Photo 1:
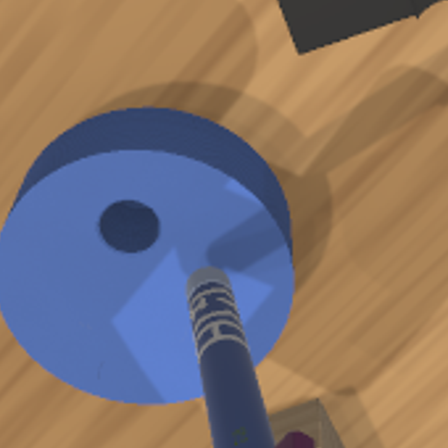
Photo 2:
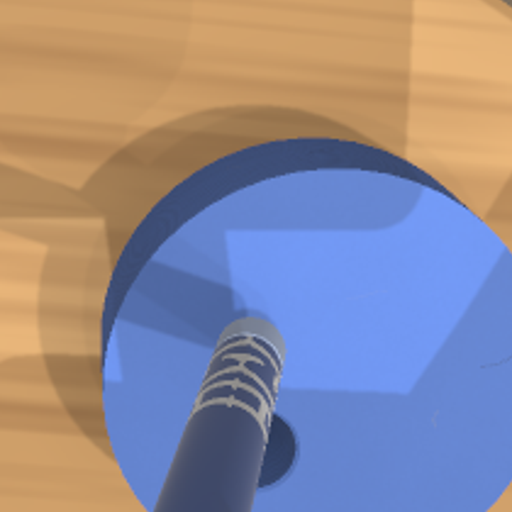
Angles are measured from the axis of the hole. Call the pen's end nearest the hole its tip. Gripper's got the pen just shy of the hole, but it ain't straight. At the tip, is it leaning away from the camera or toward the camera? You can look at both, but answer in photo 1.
Away

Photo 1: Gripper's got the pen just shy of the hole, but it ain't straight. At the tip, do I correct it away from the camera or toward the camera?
Toward

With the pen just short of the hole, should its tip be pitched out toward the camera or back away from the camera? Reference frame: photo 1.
Out toward the camera

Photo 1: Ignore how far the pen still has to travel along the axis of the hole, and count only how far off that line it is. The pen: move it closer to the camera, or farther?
Closer

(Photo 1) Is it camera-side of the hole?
No.

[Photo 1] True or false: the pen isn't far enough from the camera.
False

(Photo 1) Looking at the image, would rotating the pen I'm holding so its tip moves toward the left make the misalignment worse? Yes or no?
Yes

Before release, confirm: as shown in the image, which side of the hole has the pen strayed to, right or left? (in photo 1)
Right
